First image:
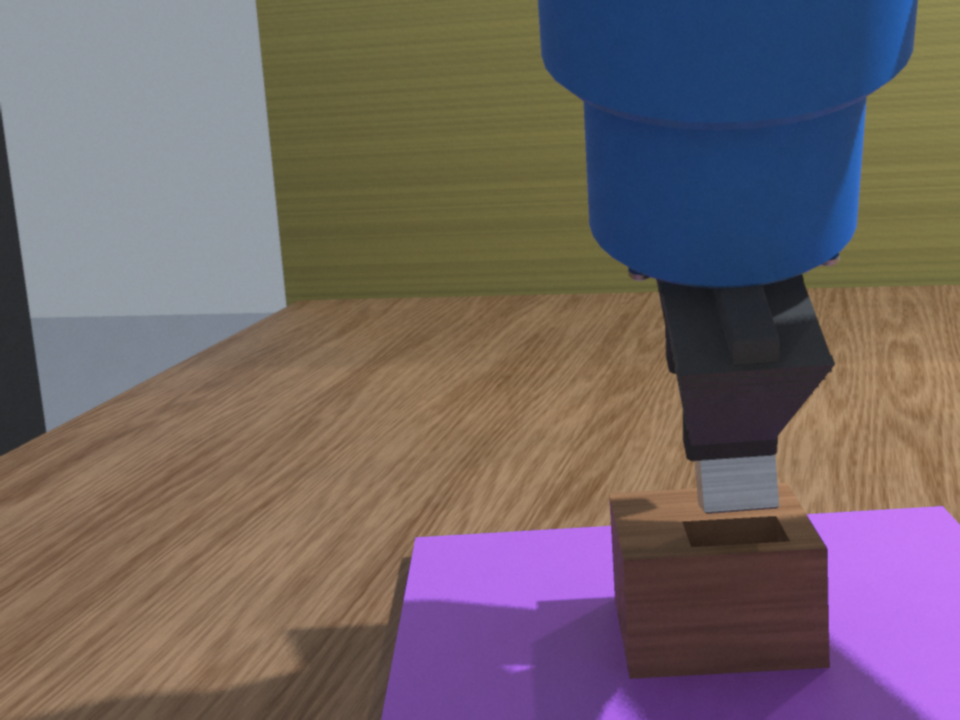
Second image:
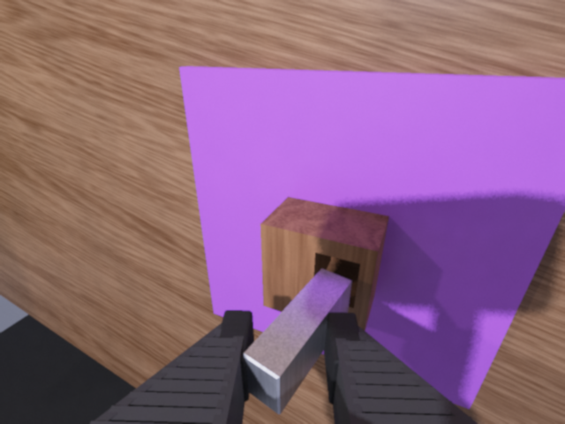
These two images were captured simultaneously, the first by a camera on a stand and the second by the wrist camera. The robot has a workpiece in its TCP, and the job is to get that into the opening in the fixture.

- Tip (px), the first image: (738, 508)
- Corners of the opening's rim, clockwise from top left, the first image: (681, 521), (776, 515), (790, 541), (691, 547)
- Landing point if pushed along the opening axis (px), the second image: (339, 280)
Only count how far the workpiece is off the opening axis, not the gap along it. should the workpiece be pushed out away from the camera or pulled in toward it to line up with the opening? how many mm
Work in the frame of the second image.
pushed out away from the camera, 1.1 mm
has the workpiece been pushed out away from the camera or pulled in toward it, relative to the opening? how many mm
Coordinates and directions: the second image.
pulled in toward the camera, 1.1 mm
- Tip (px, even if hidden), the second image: (335, 290)
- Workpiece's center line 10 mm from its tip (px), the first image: (734, 465)
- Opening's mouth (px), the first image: (734, 531)
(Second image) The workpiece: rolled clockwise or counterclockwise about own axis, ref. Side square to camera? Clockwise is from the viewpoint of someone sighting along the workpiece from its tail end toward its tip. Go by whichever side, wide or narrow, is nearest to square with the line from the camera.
Counterclockwise
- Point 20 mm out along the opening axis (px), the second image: (319, 315)
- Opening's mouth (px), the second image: (334, 280)
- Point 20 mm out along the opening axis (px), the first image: (732, 449)
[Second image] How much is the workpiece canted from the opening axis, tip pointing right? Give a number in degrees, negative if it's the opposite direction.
10
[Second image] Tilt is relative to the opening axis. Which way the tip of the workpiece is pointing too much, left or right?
It points too much to the right.
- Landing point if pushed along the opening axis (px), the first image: (738, 533)
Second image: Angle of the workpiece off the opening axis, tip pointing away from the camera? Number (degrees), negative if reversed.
-4
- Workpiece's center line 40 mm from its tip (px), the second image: (273, 369)
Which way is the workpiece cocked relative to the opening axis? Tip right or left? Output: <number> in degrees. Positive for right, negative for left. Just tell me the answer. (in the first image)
3
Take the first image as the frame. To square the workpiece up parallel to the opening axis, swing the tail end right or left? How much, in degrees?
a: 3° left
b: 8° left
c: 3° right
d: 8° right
c
